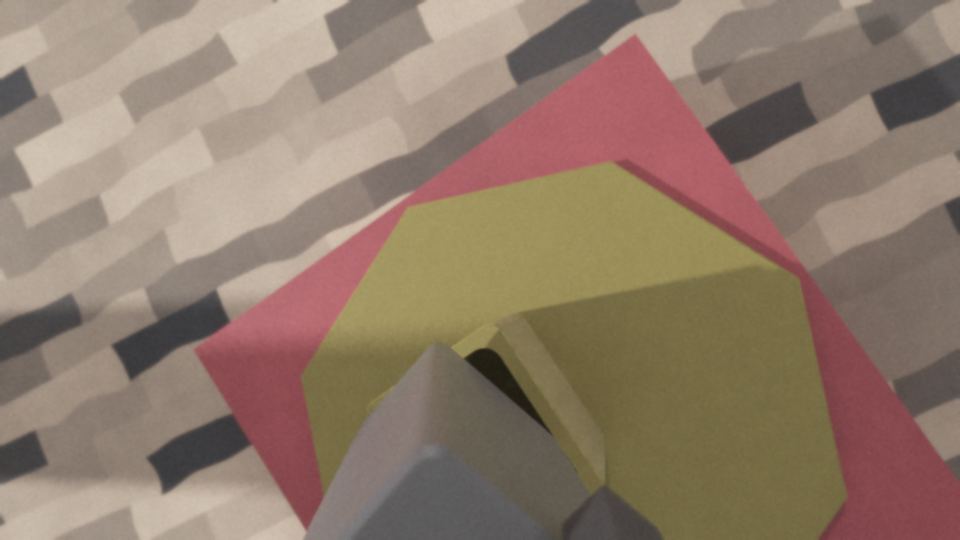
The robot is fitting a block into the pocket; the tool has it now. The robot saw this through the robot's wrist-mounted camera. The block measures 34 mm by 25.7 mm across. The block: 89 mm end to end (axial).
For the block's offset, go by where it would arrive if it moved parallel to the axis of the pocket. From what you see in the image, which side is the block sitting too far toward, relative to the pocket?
The left

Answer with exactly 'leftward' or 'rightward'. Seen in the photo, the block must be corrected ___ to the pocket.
rightward

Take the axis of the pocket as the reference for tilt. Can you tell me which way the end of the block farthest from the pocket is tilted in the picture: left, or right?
Right

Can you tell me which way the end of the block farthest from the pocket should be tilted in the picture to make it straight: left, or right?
Left

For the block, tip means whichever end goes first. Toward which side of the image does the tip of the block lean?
Left

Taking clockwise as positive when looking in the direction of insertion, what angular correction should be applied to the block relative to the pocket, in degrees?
15°

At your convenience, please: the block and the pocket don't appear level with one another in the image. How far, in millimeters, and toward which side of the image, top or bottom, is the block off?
Toward the top, 3.3 mm

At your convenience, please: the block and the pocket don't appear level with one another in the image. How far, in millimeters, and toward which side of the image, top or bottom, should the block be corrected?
Toward the bottom, 3.3 mm

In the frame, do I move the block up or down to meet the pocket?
down
